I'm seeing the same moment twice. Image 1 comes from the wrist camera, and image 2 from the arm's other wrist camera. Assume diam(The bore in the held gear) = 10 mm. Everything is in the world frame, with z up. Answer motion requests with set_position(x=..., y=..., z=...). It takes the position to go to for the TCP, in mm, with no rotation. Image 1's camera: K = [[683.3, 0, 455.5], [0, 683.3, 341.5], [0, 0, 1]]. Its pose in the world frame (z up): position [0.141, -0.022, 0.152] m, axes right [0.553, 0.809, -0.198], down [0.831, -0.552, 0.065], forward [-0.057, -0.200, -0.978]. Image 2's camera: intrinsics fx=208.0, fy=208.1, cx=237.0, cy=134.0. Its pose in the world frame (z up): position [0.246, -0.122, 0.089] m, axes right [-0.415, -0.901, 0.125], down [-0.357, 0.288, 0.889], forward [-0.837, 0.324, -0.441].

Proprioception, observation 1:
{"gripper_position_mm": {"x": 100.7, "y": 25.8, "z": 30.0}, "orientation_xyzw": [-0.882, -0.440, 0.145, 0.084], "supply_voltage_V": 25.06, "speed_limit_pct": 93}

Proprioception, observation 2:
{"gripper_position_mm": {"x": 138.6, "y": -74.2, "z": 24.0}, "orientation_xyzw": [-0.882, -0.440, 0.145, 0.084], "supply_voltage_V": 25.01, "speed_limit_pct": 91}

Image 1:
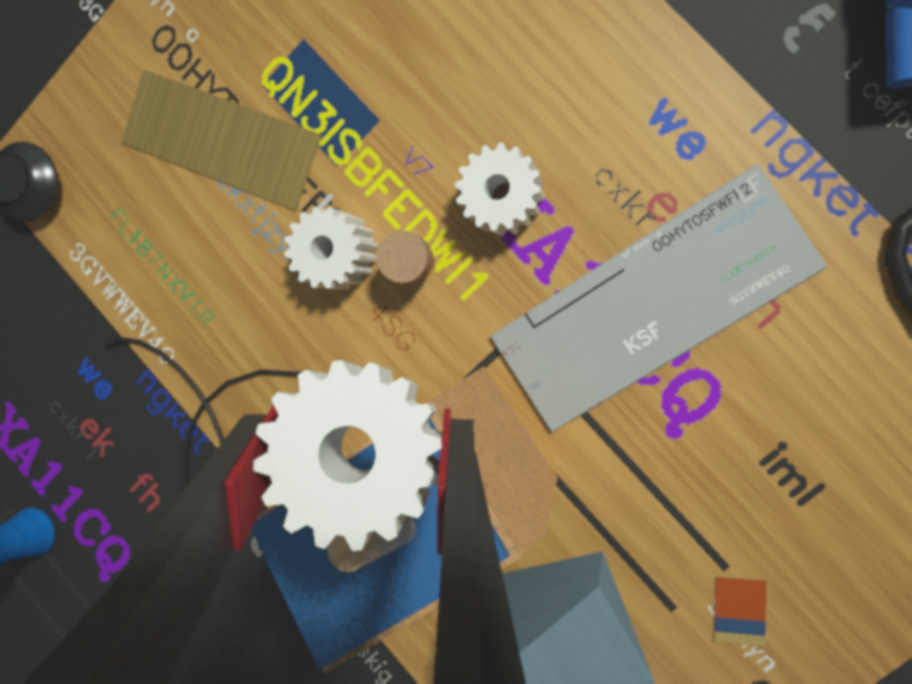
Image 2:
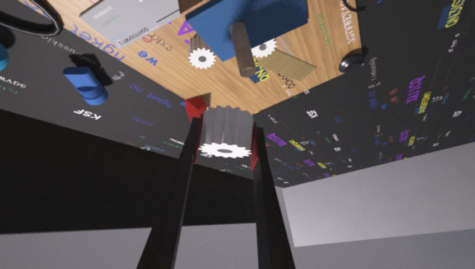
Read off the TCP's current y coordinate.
-74.2 mm
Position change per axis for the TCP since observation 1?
{"x": 37.9, "y": -100.0, "z": -6.0}
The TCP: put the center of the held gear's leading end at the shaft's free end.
set_position(x=155.9, y=-97.0, z=11.7)
